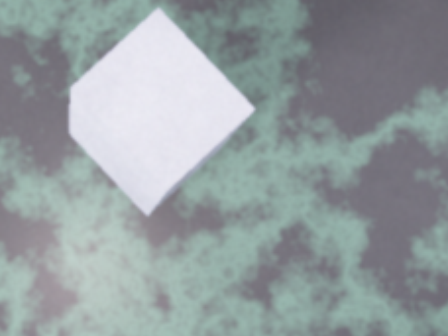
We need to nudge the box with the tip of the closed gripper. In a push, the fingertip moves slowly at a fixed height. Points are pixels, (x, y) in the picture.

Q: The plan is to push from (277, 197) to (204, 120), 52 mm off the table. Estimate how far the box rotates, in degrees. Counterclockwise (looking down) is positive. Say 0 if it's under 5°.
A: 20
